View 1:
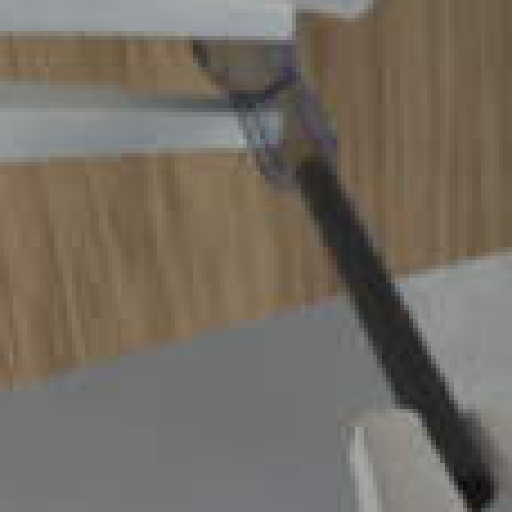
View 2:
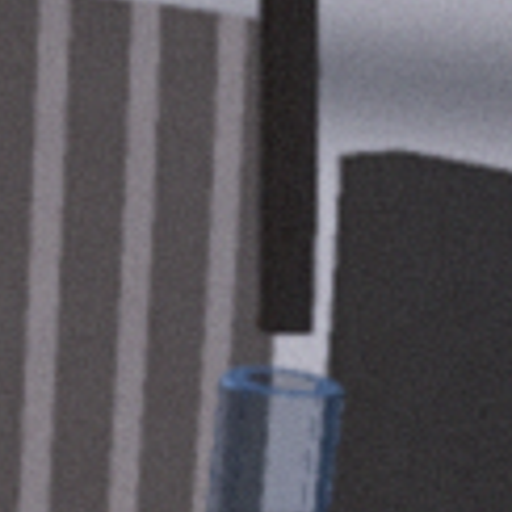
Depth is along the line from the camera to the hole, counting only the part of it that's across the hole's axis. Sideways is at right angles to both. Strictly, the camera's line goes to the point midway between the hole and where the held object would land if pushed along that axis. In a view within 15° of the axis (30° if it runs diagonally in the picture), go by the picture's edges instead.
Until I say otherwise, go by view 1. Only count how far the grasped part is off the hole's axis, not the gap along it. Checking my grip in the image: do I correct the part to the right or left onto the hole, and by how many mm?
Left, 1.0 mm
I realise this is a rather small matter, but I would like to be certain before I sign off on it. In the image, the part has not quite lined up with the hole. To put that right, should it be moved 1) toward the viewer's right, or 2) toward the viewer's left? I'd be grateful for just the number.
2
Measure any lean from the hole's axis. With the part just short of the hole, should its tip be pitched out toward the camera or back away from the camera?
Out toward the camera
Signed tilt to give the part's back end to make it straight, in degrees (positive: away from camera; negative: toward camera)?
+5°
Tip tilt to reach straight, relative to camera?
5° toward the camera.
